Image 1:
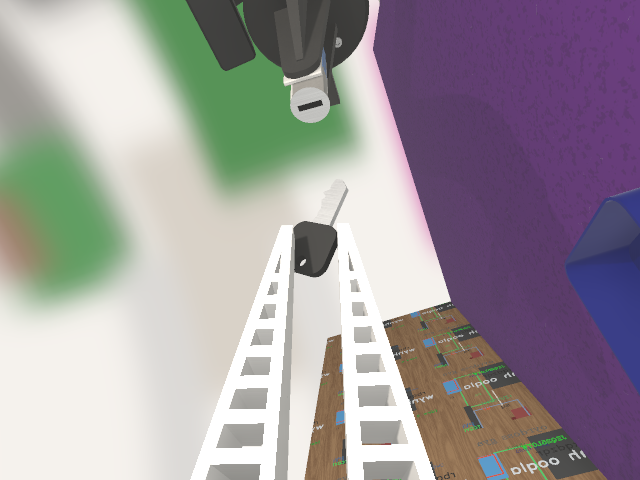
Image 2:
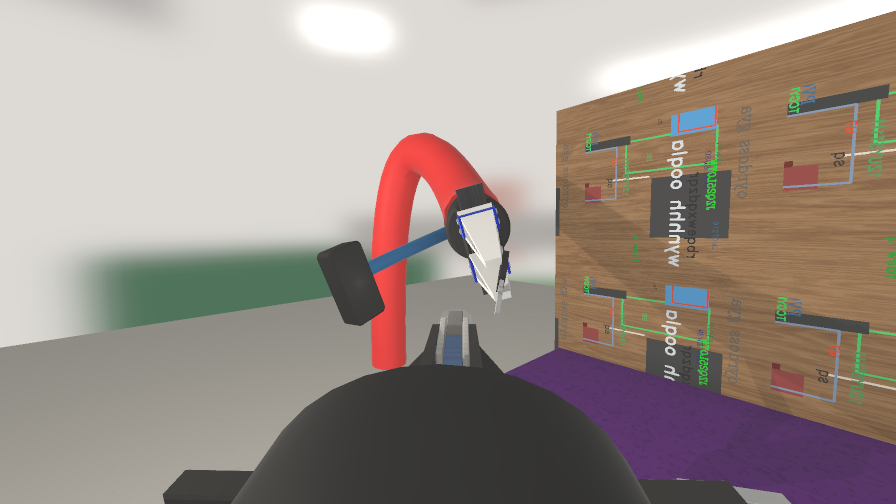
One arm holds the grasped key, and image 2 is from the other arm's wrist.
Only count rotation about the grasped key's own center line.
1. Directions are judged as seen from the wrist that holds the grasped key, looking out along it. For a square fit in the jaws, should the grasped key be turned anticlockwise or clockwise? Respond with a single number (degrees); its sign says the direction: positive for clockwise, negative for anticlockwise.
26
